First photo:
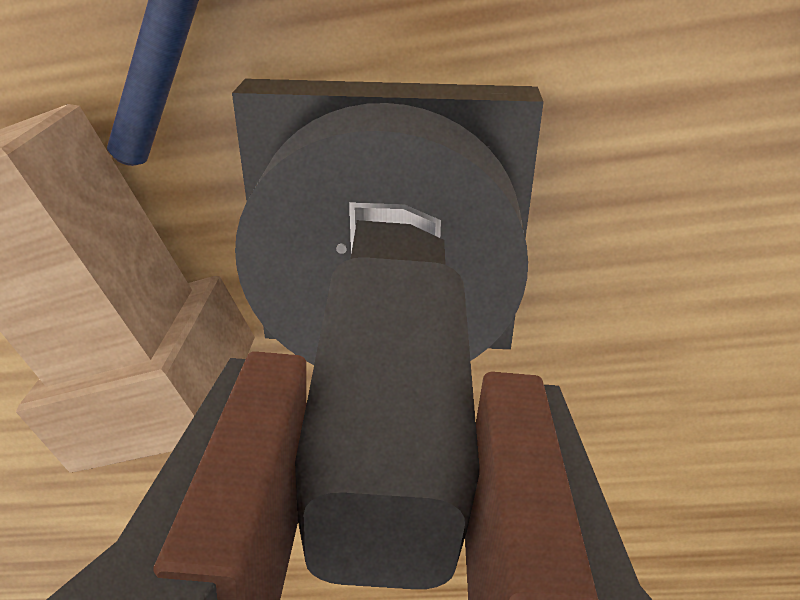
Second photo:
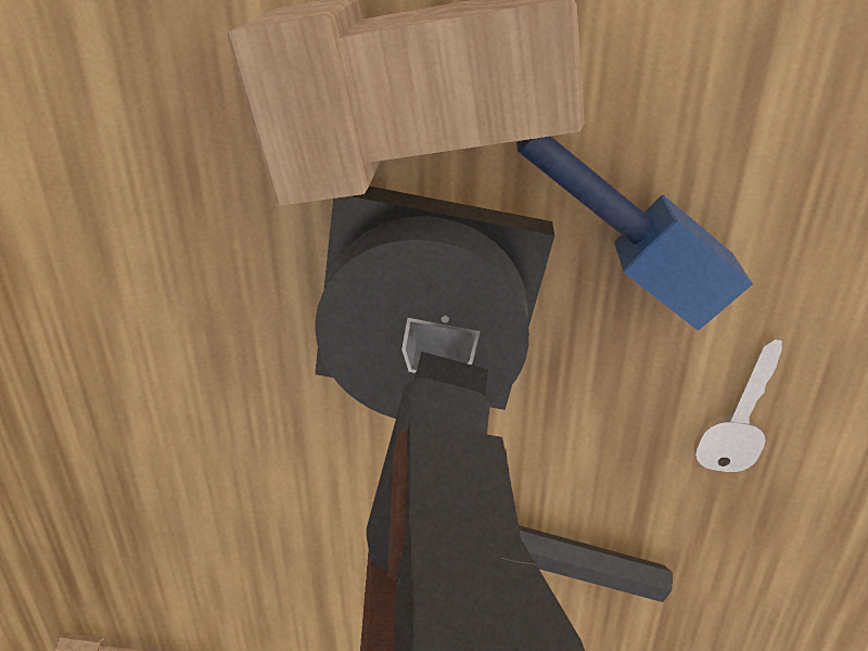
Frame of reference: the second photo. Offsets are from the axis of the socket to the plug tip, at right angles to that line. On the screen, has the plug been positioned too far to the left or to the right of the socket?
It has been positioned too far to the right.

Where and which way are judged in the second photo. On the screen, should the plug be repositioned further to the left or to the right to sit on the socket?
It should be repositioned further to the left.

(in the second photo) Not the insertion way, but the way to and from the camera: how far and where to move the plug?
1.6 mm closer to the camera

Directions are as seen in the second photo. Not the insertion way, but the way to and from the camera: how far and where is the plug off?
1.6 mm too far from the camera

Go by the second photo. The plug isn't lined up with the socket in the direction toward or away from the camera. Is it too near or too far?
Too far

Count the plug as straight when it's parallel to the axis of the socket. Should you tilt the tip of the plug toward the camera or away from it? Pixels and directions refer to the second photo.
away

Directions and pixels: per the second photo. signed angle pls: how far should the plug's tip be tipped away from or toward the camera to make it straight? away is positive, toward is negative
+2°

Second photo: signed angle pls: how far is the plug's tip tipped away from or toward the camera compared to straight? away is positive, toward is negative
-2°

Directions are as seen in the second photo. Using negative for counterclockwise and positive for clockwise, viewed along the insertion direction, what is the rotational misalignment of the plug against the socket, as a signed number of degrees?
+3°

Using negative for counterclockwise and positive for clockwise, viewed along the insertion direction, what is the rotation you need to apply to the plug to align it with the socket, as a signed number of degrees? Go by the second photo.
-3°

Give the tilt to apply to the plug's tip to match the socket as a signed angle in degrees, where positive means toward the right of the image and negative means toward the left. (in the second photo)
-3°
